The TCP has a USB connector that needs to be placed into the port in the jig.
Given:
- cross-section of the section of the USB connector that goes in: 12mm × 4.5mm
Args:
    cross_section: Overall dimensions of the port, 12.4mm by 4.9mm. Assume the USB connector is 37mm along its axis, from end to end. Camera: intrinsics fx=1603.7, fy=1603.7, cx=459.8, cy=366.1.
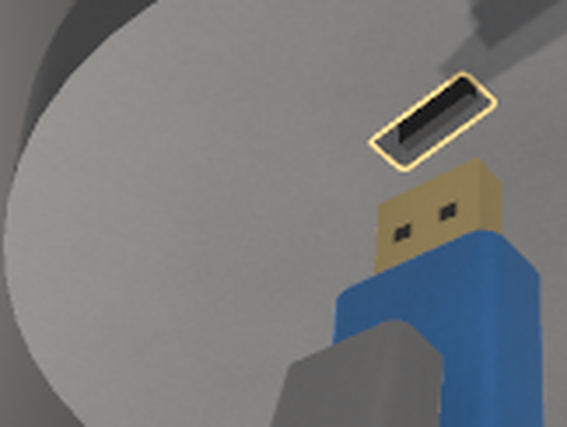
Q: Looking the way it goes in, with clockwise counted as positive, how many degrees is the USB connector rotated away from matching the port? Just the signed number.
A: +6
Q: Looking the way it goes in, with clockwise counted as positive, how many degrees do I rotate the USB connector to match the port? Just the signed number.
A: -6
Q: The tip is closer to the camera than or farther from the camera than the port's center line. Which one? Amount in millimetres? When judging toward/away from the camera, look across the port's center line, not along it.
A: 0.0 mm
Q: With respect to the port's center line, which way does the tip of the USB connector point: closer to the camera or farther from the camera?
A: Closer
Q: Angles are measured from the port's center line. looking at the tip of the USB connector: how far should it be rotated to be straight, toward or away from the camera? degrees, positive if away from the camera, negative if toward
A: +6°
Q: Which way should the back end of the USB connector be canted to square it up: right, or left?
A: It should be canted right.
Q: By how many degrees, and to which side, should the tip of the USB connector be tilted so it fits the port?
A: 5° to the left
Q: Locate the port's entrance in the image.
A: (432, 122)
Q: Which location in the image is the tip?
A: (439, 192)
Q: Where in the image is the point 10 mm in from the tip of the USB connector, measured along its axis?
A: (437, 269)
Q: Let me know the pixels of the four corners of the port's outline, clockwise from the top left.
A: (372, 141), (463, 74), (493, 102), (403, 168)
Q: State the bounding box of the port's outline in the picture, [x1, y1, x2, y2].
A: [372, 74, 493, 168]
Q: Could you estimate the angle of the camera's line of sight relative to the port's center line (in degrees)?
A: 38
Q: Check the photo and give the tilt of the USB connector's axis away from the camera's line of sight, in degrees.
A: 46
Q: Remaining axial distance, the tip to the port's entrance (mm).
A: 11.3 mm
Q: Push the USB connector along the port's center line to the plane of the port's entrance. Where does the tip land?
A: (433, 122)
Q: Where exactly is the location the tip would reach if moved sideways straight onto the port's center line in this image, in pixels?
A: (439, 193)
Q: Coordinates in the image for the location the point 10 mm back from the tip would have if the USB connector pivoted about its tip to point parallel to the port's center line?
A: (446, 261)
